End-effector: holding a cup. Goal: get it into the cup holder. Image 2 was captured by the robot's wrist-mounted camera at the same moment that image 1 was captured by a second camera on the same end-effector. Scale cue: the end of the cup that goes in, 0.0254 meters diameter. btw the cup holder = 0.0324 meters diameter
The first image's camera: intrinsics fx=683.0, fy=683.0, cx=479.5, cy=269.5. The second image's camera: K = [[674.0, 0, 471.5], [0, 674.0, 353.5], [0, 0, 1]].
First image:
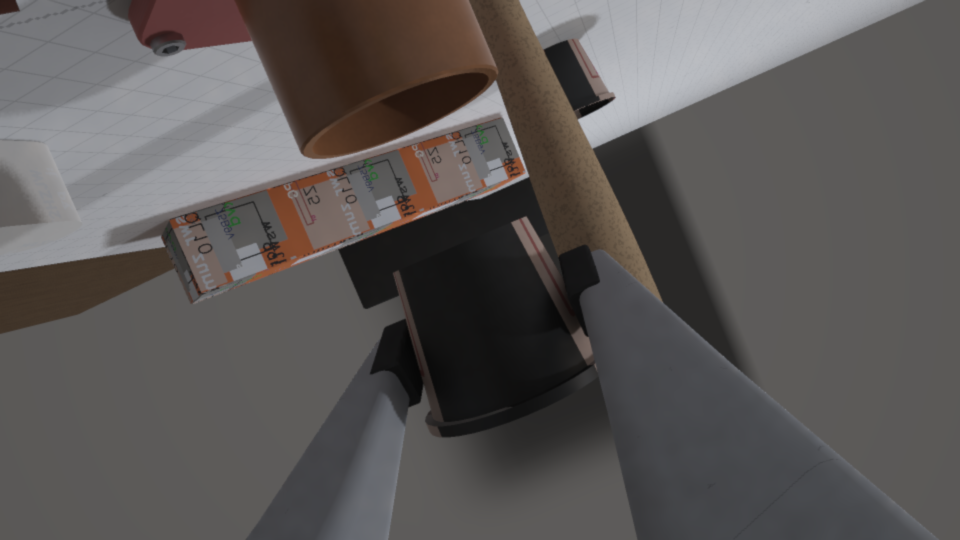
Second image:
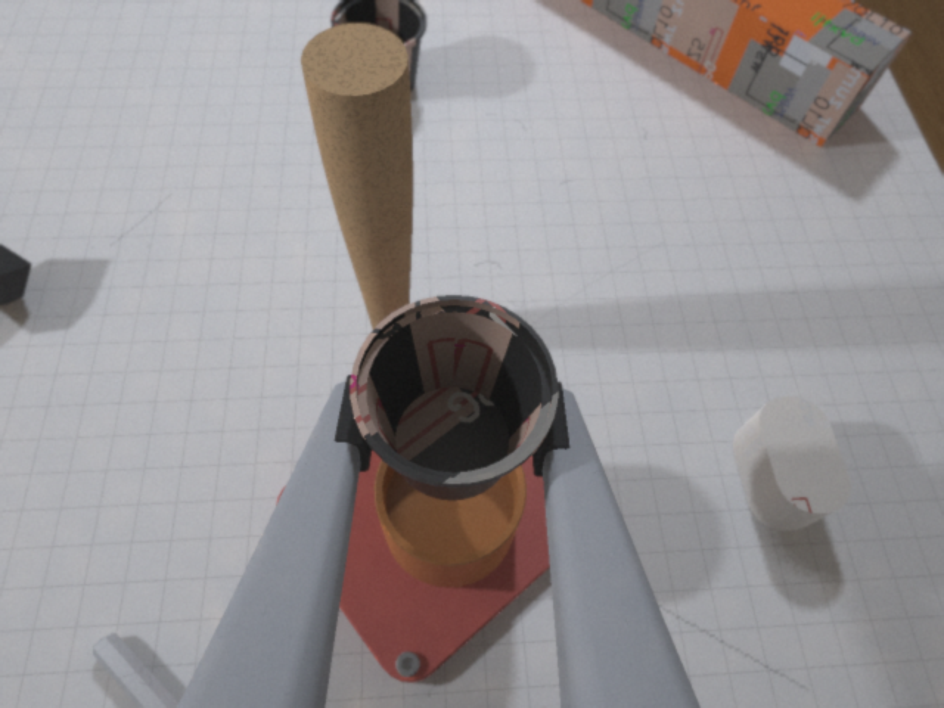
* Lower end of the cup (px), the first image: (459, 244)
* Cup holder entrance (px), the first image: (401, 116)
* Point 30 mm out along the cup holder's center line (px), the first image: (470, 277)
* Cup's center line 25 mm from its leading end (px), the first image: (514, 374)
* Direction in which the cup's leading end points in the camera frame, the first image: [-0.39, -0.92, -0.04]
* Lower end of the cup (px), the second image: (452, 440)
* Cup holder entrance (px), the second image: (450, 487)
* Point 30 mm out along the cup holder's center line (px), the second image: (452, 442)
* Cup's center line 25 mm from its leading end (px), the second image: (454, 389)
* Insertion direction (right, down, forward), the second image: [-0.04, 0.47, 0.88]
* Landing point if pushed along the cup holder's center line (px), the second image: (451, 475)
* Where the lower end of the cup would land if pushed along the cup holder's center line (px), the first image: (405, 118)
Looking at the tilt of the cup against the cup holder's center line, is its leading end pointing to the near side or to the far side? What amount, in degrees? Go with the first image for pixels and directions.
0°
